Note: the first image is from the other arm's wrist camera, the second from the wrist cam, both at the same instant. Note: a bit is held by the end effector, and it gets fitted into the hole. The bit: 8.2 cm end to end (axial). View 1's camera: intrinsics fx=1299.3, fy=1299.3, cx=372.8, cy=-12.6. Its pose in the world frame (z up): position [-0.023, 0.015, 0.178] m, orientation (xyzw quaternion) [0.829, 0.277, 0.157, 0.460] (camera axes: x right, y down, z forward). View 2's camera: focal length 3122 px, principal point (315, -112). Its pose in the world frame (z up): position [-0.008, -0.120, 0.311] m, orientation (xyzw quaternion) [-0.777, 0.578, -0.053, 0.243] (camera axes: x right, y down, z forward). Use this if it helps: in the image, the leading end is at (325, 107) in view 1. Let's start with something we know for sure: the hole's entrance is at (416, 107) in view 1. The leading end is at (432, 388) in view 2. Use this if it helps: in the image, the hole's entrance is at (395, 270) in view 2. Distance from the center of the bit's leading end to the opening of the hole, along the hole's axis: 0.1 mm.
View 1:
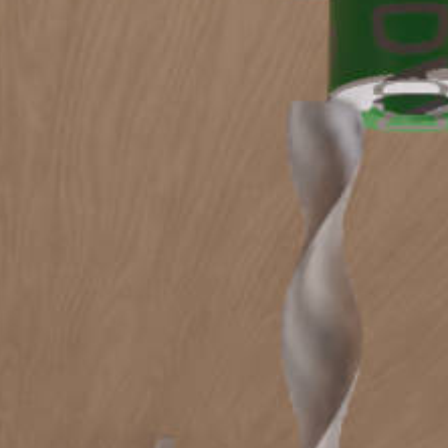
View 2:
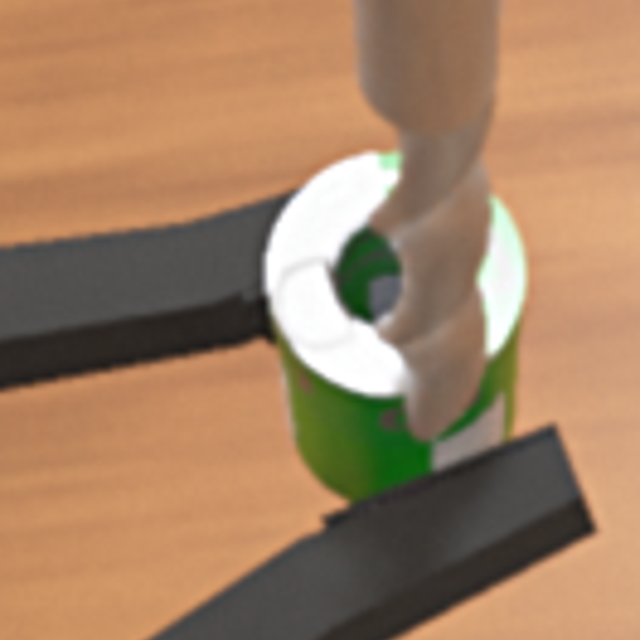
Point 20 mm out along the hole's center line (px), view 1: (418, 334)
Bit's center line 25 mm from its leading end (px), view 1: (320, 396)
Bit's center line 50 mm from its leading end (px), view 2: (427, 32)
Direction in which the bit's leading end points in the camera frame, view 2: [0.04, 0.48, 0.87]
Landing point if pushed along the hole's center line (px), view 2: (432, 388)
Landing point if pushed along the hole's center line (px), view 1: (325, 106)
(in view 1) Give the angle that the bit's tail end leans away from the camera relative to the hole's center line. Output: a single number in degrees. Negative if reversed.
0
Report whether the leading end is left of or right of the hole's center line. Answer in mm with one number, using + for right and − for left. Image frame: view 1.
-8.2
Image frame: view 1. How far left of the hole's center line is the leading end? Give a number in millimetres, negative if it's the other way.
8.2
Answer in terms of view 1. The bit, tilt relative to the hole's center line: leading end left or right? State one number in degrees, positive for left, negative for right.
0
